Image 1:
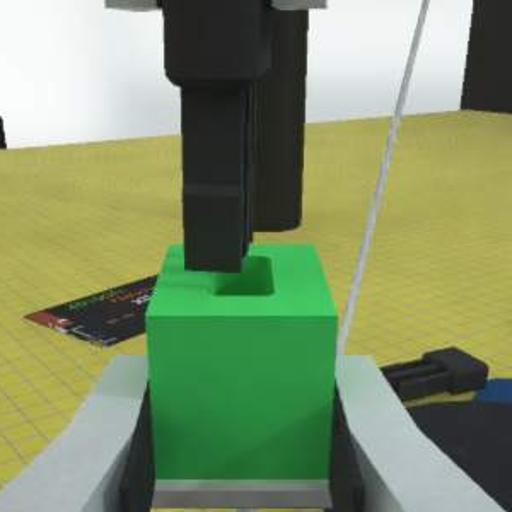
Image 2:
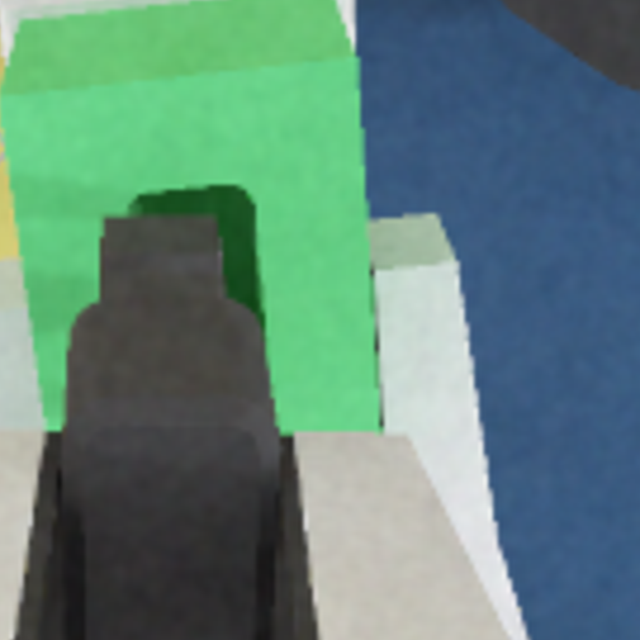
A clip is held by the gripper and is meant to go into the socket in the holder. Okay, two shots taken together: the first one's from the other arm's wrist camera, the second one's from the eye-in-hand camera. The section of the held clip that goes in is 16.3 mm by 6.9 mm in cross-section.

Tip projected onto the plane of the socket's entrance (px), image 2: [158, 316]
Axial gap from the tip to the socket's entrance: 2.5 mm
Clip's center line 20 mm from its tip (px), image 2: [163, 469]
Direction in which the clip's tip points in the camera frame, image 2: [-0.01, -0.49, 0.87]
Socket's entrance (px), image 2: [201, 322]
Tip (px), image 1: [221, 254]
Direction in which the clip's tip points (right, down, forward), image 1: [-0.02, 0.88, 0.48]
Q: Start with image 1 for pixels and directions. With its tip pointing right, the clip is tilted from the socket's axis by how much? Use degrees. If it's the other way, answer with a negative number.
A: -1
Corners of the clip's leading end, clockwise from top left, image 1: [203, 237], [253, 239], [240, 273], [183, 270]
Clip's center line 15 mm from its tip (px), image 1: [221, 130]
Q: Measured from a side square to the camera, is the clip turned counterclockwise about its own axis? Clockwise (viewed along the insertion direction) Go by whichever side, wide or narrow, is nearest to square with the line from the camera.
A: No
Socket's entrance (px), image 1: [241, 274]
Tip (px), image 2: [157, 330]
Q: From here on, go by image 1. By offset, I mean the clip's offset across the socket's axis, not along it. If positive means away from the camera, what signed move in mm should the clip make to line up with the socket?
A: -0.8 mm
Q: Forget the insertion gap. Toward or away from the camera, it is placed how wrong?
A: Too far away from the camera
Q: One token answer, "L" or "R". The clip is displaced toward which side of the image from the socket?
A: L
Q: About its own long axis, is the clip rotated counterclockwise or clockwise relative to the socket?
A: Clockwise
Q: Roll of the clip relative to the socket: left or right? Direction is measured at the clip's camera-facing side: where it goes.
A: Left
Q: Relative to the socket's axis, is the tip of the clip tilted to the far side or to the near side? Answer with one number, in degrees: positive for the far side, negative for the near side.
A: +1
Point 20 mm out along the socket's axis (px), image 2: [208, 450]
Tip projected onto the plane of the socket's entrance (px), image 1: [221, 273]
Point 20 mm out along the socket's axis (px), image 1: [241, 108]
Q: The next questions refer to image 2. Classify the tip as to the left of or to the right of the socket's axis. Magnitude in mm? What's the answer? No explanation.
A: Left, 2.7 mm
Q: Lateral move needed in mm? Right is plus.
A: 2.7 mm
